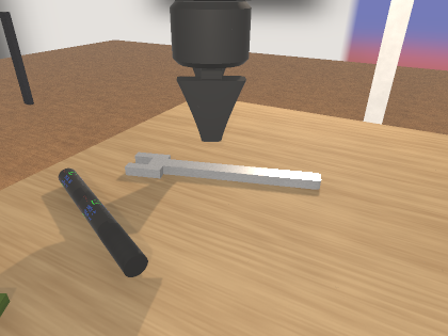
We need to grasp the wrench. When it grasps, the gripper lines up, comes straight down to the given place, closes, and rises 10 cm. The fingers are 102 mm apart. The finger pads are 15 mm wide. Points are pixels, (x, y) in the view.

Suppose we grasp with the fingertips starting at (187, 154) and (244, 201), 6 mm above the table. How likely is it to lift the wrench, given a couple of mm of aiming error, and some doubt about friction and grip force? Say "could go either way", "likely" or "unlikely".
could go either way
